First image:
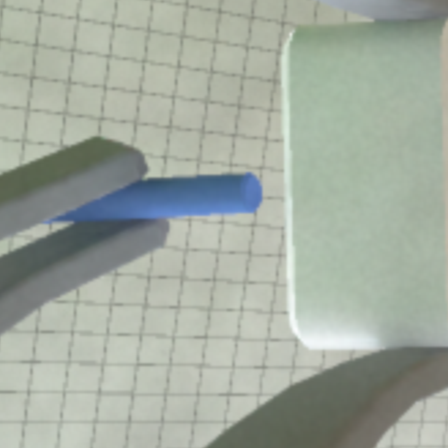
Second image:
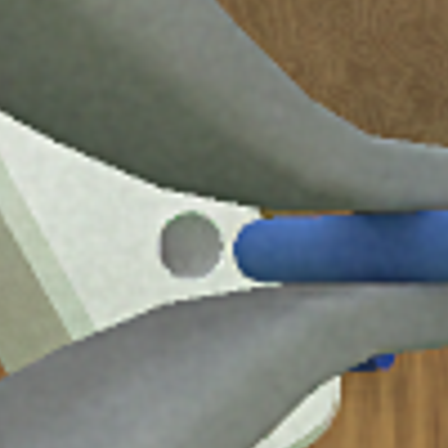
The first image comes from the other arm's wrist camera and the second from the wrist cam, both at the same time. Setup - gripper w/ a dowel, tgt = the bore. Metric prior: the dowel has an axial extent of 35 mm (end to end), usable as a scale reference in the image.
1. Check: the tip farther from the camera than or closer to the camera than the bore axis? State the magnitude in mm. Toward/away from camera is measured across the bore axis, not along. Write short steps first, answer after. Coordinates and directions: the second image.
The second image: tip at [260, 251], bore at [192, 246]
The first image: tip at [254, 192], bore at [322, 196]
Let g be the gap along the axis, d the offset away from the second image's camera, and s the offset downward in the second image
s ≈ 0.2 mm
In the second image it looks 5.2 mm out along the axis: 0.44 g + 0.9 d = 5.2
In the first image it looks 8.4 mm out along the axis: 0.91 g - 0.36 d + 0.21 s = 8.4
Solving: g = 9.6 mm, d = 1.1 mm
Answer: 1.1 mm farther
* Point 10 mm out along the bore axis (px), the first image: [248, 198]
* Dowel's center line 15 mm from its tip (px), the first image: [146, 198]
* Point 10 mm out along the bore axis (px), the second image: [250, 248]
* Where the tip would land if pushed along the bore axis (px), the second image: [204, 249]
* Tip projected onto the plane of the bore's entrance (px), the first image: [325, 190]
